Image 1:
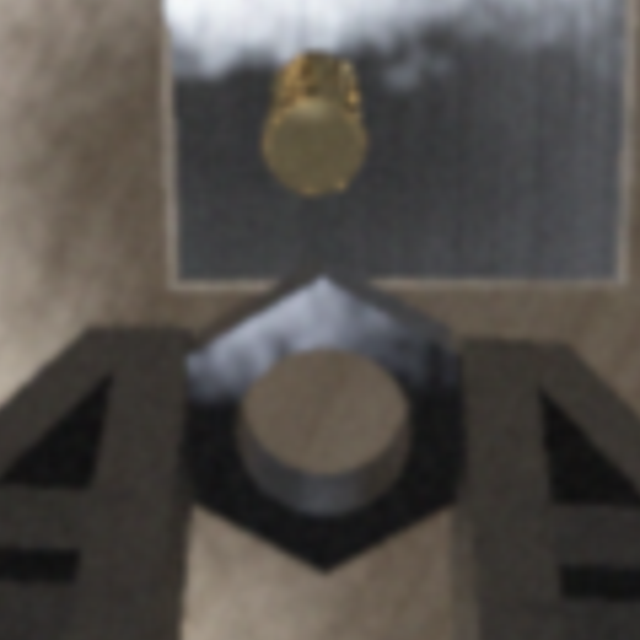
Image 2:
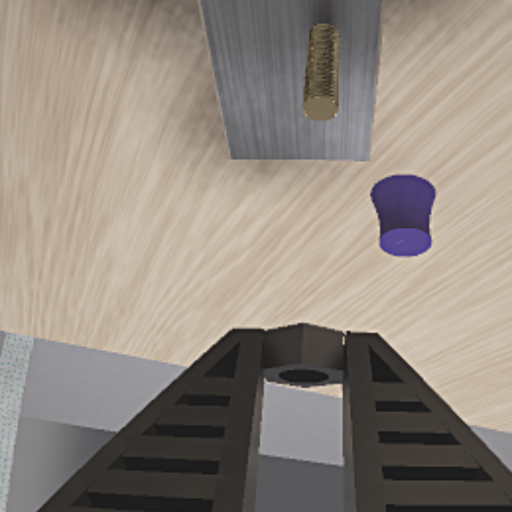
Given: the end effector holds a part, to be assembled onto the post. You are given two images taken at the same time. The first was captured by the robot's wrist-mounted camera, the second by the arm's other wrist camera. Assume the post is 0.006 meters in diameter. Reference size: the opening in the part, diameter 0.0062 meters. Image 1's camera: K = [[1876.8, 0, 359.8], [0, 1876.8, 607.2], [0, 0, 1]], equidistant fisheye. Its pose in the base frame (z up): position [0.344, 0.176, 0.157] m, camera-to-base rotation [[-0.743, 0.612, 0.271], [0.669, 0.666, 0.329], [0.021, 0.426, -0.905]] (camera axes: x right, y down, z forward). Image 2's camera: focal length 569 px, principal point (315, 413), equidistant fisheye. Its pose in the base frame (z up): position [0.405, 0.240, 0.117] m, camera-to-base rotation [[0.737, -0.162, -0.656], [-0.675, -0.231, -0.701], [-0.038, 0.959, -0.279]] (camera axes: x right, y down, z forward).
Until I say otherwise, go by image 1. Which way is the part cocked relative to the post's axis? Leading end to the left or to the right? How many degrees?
1° right

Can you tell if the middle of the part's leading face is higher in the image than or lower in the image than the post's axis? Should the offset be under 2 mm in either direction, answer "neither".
neither

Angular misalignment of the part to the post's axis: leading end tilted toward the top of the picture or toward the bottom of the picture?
down
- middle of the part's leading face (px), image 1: (325, 396)
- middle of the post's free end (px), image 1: (314, 147)
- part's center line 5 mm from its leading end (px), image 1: (323, 430)
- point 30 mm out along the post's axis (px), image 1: (312, 278)
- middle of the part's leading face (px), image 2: (304, 337)
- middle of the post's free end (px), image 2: (320, 110)
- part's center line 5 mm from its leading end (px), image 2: (303, 375)
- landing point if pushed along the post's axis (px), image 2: (317, 103)
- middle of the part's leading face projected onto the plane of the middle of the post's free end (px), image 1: (323, 171)

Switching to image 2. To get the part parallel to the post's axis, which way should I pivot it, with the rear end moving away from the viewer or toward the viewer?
toward

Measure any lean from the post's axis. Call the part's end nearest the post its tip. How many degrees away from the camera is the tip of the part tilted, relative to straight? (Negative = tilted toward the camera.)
-4°
